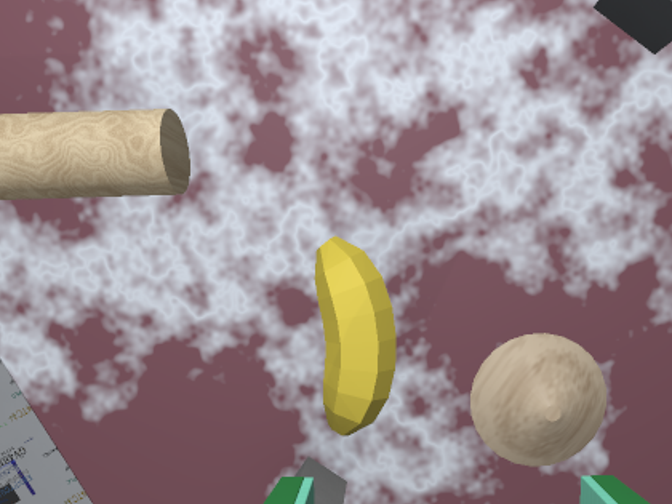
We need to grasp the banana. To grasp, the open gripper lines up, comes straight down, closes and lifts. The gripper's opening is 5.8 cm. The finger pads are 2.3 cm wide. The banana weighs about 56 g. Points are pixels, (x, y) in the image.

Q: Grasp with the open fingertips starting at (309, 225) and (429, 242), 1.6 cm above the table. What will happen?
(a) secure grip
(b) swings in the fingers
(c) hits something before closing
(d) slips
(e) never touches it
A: d
